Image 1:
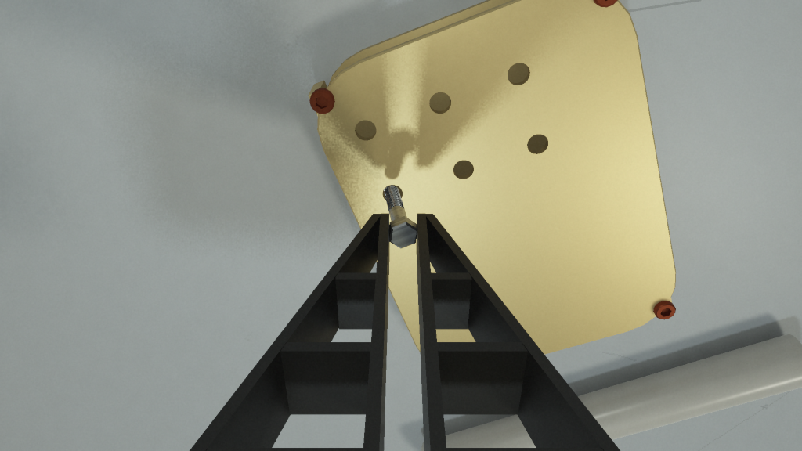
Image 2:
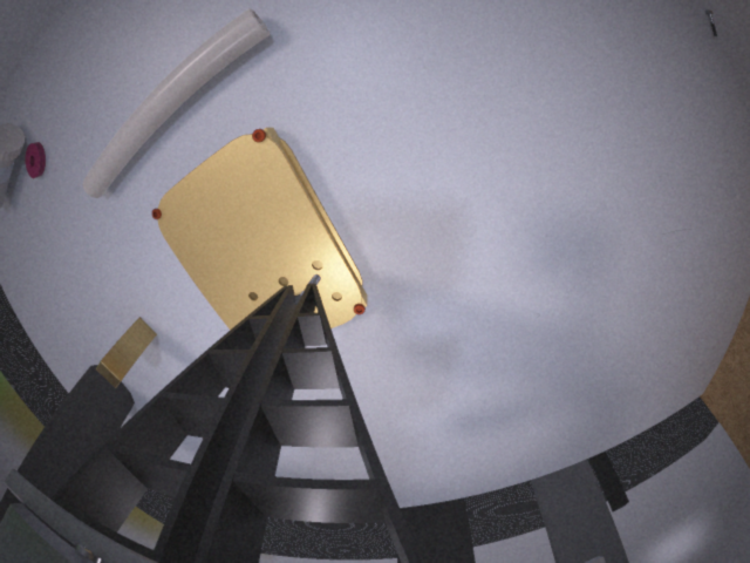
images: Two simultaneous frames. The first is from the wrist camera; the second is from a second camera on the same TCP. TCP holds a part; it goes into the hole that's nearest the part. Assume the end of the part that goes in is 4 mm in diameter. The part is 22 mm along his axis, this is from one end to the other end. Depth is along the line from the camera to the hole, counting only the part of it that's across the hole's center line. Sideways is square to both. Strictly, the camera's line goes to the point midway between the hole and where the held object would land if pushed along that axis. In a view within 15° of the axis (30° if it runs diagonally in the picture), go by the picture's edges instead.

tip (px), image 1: (391, 191)
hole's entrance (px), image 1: (392, 193)
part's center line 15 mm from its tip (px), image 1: (399, 220)
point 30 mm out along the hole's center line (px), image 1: (390, 250)
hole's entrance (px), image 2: (317, 265)
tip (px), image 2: (317, 277)
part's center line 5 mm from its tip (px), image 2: (313, 282)
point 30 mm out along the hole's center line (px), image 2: (305, 297)
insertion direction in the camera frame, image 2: [-0.01, -0.47, 0.88]
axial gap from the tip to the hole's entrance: 6.0 mm
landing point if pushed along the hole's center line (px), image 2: (319, 271)
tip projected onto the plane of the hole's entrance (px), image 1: (391, 182)
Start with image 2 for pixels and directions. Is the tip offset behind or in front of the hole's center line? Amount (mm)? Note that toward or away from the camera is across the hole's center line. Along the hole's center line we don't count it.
3.1 mm behind
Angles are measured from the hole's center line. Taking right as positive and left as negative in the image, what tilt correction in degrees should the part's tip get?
-8.2°
